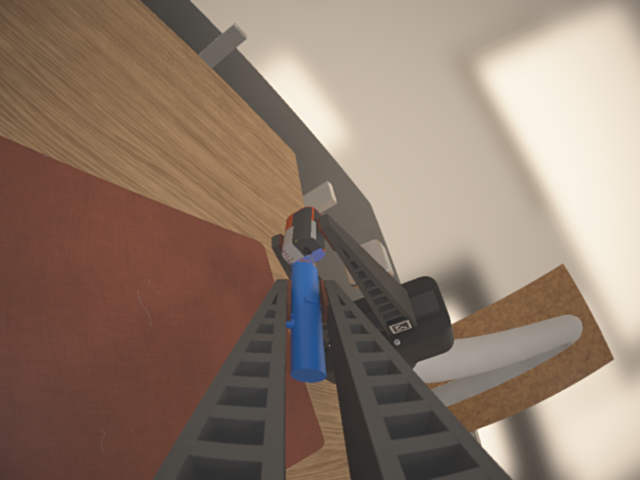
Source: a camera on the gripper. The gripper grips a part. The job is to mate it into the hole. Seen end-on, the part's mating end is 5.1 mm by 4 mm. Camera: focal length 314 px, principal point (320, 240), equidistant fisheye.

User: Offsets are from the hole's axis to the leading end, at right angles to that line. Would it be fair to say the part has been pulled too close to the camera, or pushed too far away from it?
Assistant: pushed
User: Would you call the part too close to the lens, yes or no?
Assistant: No
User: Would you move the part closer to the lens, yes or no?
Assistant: Yes
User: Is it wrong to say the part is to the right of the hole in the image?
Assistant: Yes
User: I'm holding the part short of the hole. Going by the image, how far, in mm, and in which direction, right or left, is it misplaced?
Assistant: 1.4 mm, left
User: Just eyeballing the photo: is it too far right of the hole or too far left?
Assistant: It's too far left.
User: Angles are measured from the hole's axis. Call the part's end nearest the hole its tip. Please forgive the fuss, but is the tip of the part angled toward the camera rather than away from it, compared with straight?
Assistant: No
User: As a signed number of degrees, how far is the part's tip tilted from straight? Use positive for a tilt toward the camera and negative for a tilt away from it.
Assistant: -2.7°
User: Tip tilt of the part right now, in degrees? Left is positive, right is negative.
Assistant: +3.1°
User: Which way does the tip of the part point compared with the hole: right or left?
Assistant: Left
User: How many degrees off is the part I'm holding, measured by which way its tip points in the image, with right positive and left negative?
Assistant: -3.1°
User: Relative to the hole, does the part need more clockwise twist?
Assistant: Yes.
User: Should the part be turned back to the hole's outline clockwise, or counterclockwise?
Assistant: clockwise
